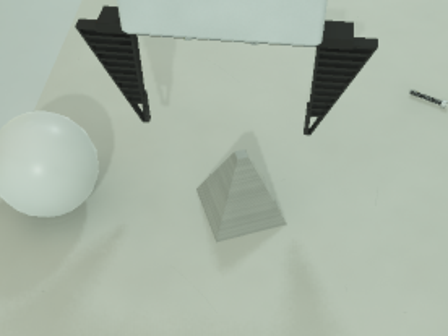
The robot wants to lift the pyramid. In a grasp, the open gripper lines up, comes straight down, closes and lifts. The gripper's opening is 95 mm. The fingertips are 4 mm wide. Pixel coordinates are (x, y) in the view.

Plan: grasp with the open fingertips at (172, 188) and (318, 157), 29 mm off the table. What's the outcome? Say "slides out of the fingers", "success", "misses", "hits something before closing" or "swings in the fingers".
success
